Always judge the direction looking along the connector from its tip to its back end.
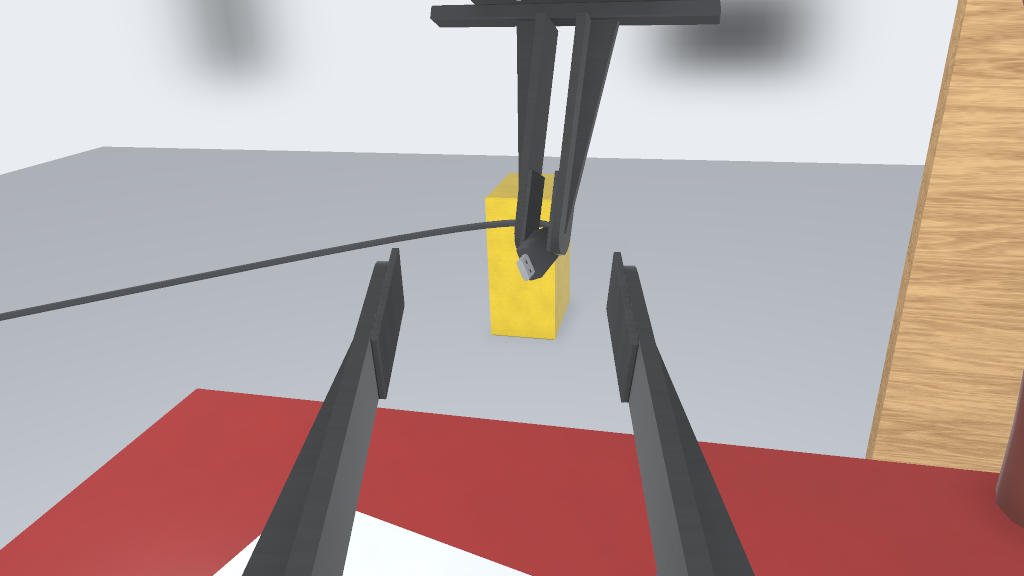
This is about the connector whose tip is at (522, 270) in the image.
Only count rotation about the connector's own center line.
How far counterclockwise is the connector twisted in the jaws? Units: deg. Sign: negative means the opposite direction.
22.6
